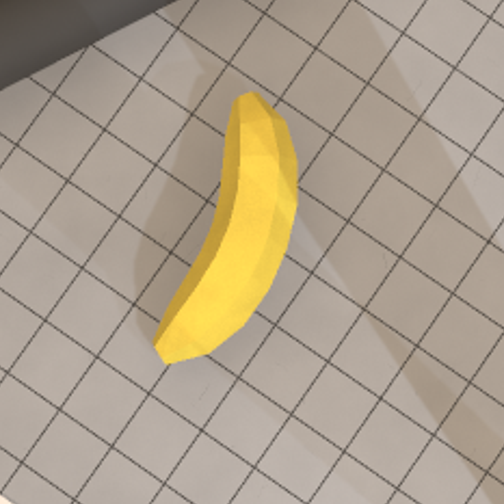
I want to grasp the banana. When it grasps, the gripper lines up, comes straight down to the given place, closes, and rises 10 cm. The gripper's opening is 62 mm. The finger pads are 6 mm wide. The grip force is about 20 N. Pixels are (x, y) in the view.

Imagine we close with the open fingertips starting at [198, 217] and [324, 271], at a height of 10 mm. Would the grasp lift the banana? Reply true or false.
true
